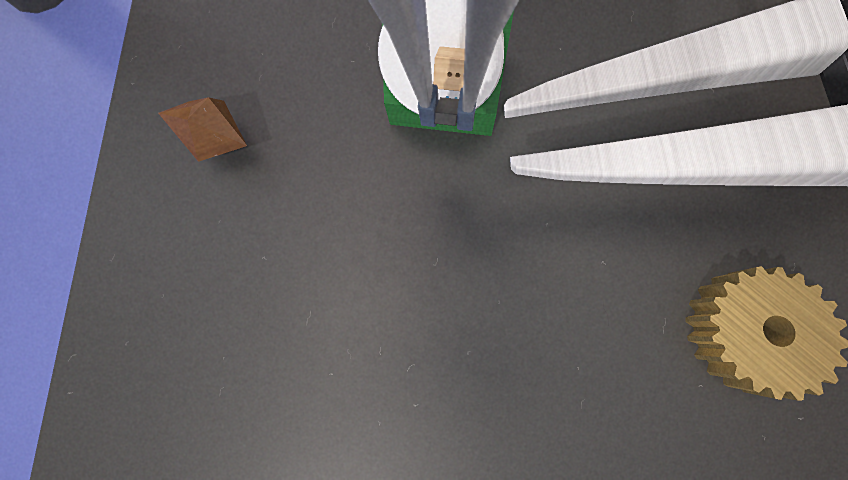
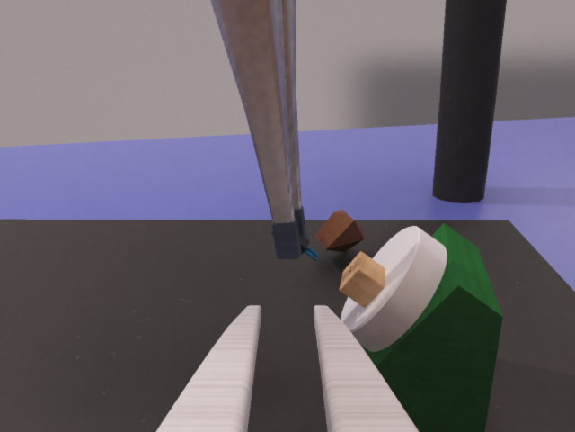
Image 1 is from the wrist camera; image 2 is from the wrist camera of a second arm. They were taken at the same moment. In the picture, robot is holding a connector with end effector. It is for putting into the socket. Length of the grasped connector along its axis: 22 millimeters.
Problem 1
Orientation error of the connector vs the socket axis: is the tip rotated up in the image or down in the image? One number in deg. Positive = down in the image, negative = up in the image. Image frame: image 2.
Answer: +3
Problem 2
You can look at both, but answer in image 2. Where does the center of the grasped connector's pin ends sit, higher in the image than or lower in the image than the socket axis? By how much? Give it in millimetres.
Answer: lower, 3.9 mm
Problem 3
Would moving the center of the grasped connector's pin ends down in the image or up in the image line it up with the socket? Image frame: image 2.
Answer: up
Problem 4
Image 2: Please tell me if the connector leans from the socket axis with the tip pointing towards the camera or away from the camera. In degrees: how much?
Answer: away, 2°
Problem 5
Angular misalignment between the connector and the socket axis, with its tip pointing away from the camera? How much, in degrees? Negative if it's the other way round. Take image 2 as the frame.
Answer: +2
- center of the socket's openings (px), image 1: x=453, y=75
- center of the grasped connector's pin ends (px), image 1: x=451, y=98
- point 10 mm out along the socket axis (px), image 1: x=451, y=84
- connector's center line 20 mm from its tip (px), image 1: x=446, y=116
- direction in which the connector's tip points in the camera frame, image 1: [0.15, -0.61, 0.77]
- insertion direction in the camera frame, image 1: [0.16, -0.66, 0.73]
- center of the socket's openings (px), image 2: x=350, y=270
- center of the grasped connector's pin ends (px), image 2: x=317, y=258
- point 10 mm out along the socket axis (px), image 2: x=330, y=256
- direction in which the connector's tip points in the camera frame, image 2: [0.78, 0.62, 0.07]
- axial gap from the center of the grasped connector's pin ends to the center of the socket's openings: 14.4 mm
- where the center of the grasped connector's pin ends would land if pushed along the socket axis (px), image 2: x=344, y=277
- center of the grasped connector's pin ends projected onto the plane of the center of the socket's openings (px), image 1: x=455, y=84
